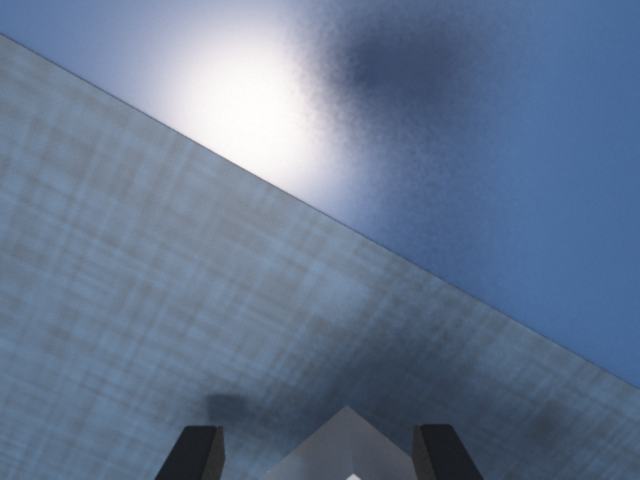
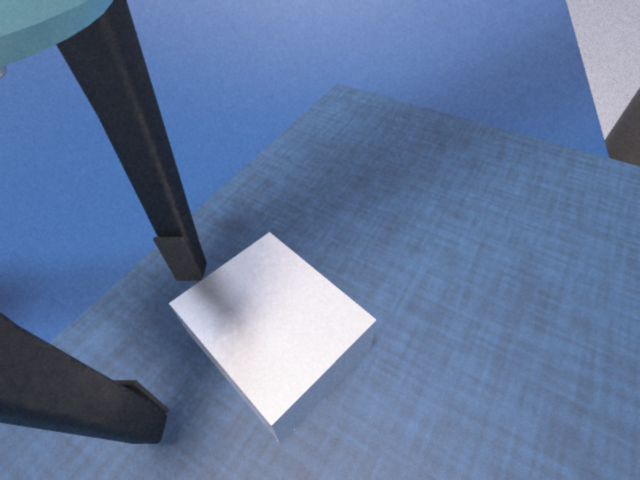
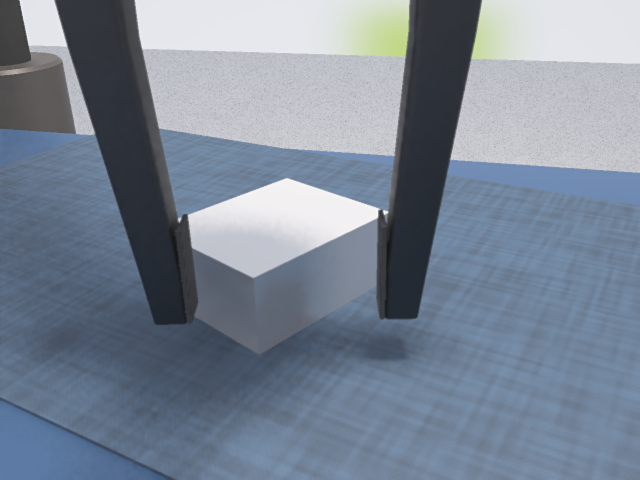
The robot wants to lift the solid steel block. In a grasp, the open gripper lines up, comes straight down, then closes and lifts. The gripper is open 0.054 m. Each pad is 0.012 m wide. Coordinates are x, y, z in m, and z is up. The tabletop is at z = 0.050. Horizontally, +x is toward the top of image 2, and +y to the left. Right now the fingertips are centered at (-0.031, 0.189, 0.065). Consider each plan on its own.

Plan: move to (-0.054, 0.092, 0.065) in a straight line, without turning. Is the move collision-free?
No.

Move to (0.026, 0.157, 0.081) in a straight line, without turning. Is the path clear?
No

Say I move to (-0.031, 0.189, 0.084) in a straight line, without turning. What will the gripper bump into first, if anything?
Nothing

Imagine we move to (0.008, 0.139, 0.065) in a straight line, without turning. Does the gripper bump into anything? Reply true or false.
true
